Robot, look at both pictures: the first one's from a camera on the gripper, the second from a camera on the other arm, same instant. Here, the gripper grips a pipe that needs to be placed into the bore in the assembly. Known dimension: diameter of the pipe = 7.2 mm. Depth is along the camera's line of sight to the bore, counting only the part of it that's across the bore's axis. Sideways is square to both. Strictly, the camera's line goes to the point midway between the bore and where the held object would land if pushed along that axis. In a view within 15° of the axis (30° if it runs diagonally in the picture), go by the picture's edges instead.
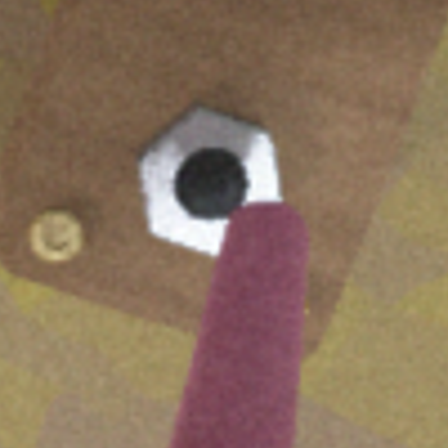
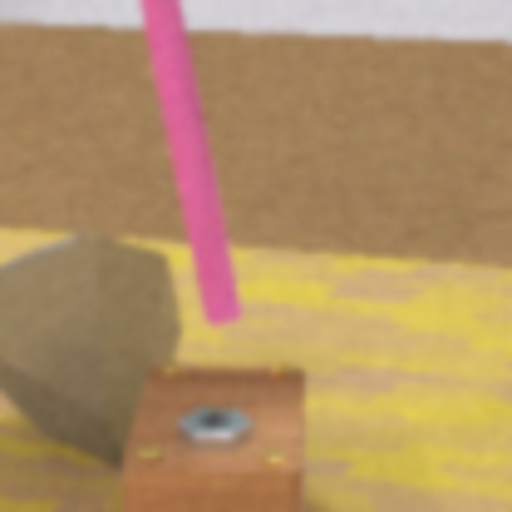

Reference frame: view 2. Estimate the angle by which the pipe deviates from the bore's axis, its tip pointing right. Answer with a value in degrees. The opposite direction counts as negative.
10
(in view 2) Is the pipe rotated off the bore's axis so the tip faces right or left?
Right
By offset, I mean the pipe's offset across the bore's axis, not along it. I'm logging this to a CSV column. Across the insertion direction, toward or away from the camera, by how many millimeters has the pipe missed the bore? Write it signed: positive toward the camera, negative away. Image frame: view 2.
-0.7
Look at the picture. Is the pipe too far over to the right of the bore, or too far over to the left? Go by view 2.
right
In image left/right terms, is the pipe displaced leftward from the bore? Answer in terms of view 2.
No
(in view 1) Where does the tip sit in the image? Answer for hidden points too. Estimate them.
[265, 240]
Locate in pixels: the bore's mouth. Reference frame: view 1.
[211, 185]
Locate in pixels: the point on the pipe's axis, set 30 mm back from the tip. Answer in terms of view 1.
[243, 381]
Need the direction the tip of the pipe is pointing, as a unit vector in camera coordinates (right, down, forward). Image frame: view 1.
[0.21, -0.13, 0.97]
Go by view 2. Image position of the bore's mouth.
[215, 420]
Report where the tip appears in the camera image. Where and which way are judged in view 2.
[223, 316]
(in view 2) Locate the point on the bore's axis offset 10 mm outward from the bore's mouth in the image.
[215, 373]
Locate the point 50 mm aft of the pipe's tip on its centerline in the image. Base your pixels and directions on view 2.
[174, 70]
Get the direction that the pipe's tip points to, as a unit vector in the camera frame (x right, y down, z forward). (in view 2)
[0.20, 0.88, 0.43]
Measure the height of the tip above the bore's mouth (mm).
21.5 mm
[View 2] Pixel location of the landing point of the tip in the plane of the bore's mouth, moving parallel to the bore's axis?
[224, 419]
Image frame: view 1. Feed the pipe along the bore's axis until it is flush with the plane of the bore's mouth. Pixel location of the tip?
[230, 182]
